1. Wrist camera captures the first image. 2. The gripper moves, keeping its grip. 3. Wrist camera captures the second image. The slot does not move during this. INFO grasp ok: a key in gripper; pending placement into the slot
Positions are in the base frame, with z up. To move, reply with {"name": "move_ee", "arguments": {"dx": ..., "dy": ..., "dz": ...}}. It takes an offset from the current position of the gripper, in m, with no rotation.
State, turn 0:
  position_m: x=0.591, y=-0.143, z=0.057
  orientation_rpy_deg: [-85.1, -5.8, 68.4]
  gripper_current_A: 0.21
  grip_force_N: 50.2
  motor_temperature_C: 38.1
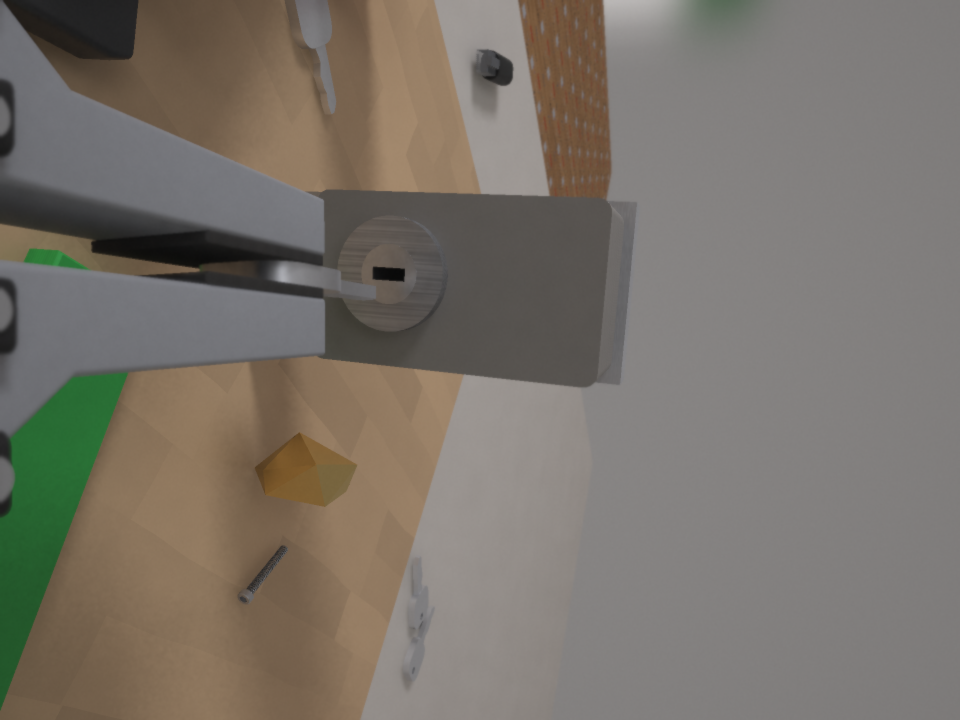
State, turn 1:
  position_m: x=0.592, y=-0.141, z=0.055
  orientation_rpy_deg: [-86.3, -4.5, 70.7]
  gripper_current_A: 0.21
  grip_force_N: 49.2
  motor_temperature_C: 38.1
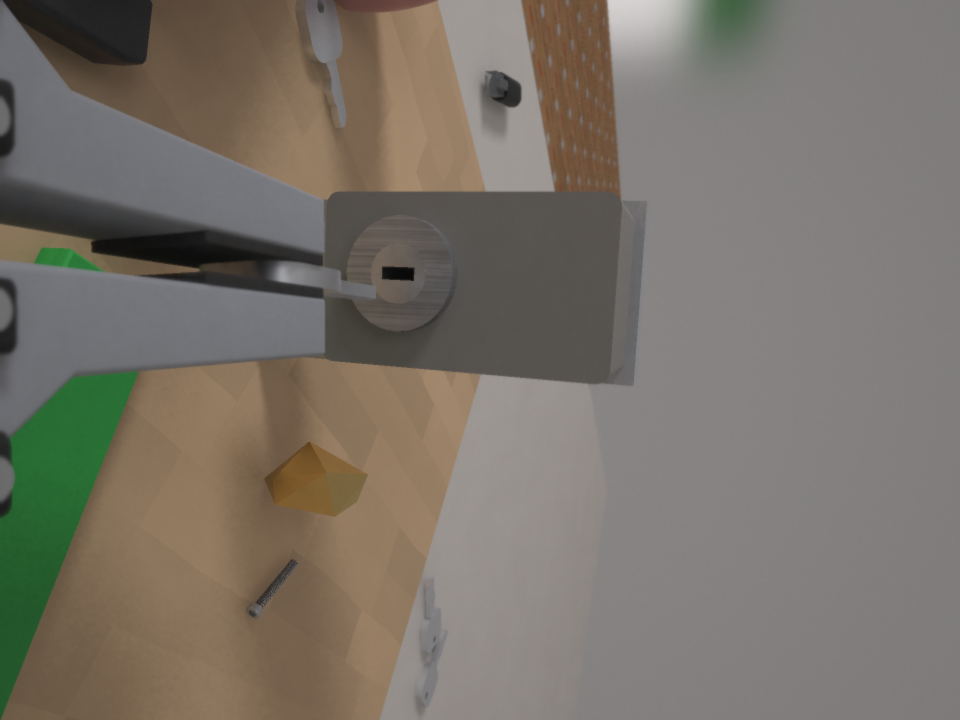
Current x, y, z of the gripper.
x=0.592, y=-0.141, z=0.055
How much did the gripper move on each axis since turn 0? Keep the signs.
x=0.001, y=0.002, z=-0.002
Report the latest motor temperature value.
38.1 C
